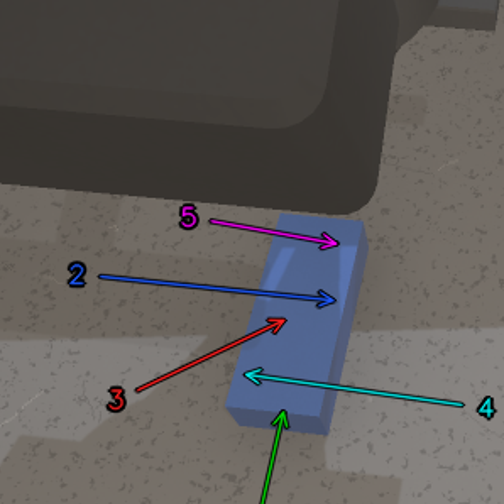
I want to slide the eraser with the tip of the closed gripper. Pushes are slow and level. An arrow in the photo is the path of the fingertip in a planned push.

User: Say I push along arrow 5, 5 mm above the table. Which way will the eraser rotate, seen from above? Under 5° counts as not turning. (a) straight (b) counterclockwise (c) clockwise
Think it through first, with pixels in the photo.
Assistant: The push goes from [211, 221] to [335, 243].
In the photo, it goes mostly right.
The center of mass is at [303, 320].
The push's line passes above the center of mass.
Pushing right, above the center of mass, turns it clockwise.
Answer: c
